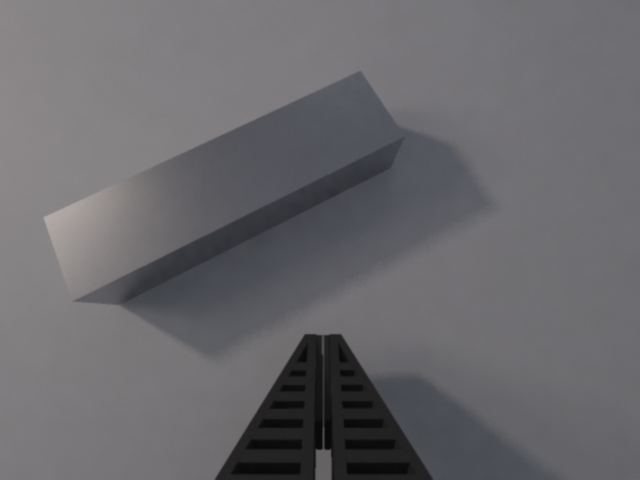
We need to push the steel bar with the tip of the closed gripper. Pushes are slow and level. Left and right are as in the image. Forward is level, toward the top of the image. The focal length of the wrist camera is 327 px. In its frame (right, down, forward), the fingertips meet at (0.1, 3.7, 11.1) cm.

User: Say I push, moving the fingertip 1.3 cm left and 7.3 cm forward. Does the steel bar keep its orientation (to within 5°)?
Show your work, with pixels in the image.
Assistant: The push goes from (323, 349) to (288, 153).
In the image, it goes mostly up.
The center of mass is at (238, 189).
The push's line passes right of the center of mass.
Pushing up, right of the center of mass, turns it counterclockwise.
Answer: No.
